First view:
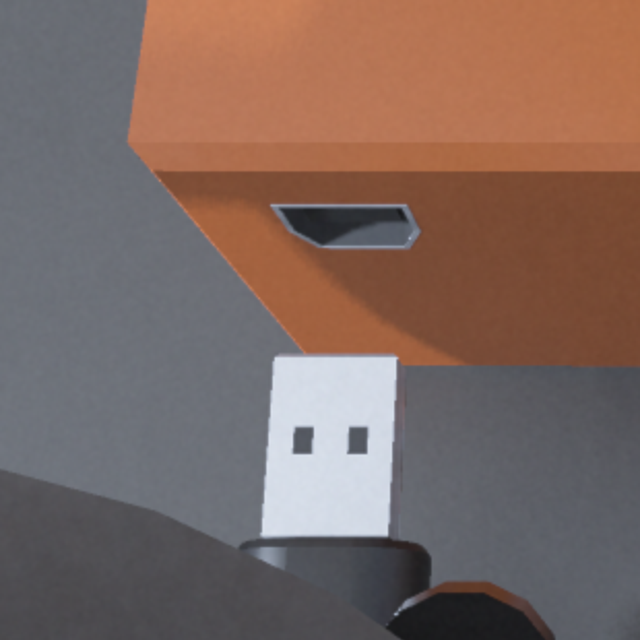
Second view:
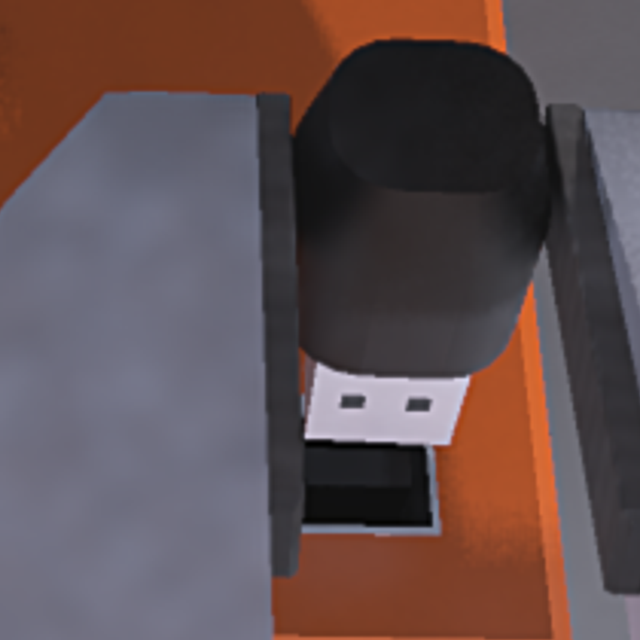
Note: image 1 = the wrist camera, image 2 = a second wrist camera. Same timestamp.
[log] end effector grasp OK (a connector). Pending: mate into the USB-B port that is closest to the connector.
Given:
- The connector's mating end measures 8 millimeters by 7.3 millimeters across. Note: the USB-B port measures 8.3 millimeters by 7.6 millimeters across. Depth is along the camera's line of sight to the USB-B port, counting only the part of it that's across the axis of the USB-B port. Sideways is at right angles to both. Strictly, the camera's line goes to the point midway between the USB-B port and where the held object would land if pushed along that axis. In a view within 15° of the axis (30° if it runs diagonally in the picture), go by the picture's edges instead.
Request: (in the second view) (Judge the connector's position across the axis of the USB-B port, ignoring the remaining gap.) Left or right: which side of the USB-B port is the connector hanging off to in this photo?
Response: left
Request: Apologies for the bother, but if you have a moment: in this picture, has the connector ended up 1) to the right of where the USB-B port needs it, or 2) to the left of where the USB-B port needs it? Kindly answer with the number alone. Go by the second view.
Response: 2
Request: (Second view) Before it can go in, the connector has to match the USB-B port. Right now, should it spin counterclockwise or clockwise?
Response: counterclockwise
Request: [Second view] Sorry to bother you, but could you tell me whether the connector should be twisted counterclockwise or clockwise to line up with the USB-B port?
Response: Counterclockwise
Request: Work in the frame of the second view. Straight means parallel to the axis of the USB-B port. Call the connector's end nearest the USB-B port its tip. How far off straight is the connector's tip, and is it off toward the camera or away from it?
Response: 3.3°, toward the camera
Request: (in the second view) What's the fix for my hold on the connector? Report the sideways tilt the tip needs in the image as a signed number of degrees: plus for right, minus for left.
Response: -2.2°
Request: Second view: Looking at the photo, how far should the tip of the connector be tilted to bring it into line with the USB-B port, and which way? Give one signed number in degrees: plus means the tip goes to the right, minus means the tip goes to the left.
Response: -2.2°
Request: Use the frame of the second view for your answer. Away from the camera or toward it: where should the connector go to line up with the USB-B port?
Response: Toward it
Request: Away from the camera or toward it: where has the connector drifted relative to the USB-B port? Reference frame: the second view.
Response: Away from it
